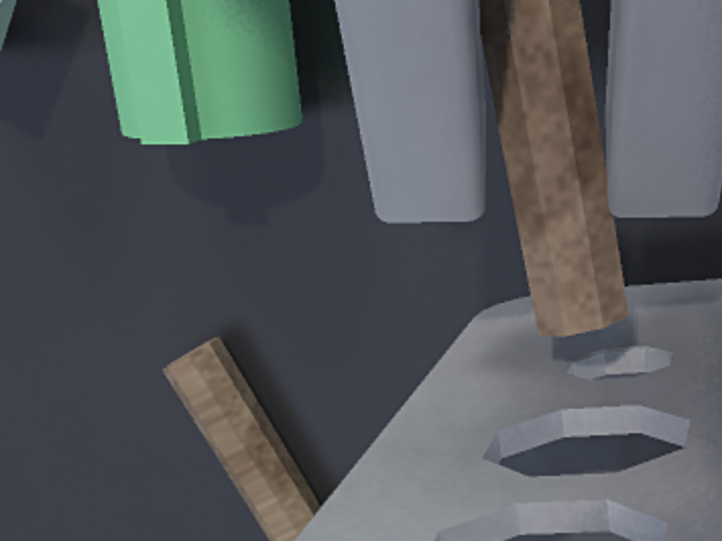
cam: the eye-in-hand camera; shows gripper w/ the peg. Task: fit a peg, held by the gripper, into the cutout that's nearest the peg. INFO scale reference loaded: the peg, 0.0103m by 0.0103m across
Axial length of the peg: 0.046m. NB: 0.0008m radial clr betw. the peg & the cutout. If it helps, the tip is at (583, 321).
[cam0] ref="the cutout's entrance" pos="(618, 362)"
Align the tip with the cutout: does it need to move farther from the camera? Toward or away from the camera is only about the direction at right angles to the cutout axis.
yes
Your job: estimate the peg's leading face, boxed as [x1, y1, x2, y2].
[538, 307, 628, 336]
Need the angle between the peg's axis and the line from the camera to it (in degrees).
77.5
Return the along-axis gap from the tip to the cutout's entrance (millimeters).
6
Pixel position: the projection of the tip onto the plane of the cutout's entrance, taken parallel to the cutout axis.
(587, 373)
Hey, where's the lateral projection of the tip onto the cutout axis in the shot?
(614, 310)
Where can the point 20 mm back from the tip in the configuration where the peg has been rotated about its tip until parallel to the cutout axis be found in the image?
(567, 125)
